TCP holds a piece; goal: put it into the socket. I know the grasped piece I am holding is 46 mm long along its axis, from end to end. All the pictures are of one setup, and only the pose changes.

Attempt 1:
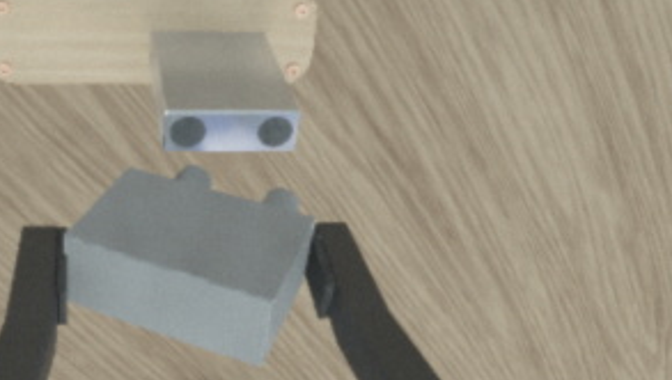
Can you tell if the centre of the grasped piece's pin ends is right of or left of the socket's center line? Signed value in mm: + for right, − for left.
-2.2
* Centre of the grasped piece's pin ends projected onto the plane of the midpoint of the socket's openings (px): (230, 158)

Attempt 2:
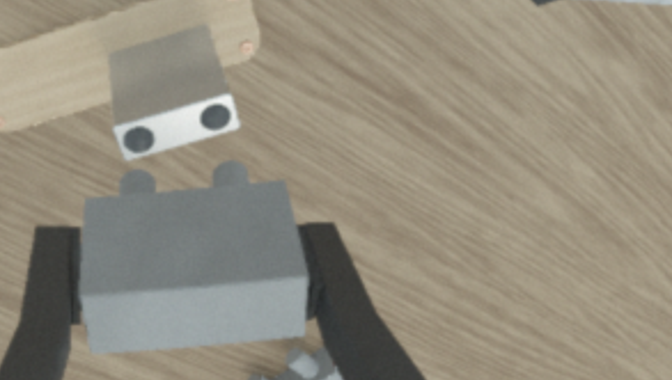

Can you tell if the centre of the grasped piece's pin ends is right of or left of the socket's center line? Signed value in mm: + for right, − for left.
-0.7
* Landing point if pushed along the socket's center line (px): (170, 107)
